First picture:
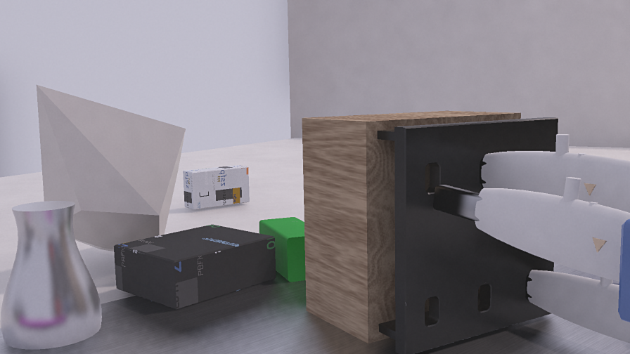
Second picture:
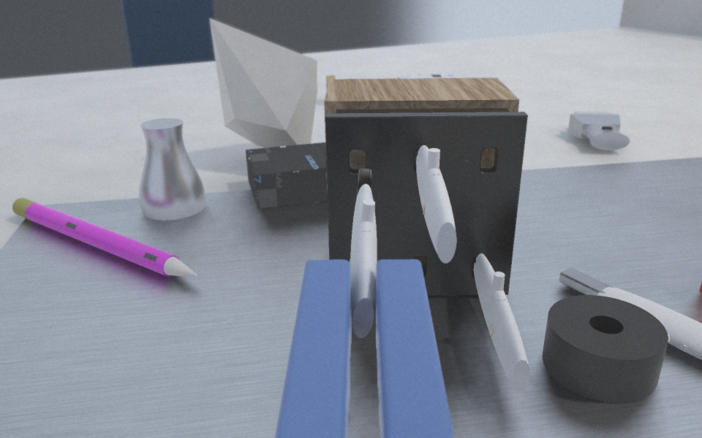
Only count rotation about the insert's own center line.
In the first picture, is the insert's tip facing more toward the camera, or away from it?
Away
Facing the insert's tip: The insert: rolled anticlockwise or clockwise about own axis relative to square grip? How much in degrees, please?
Anticlockwise, 6°
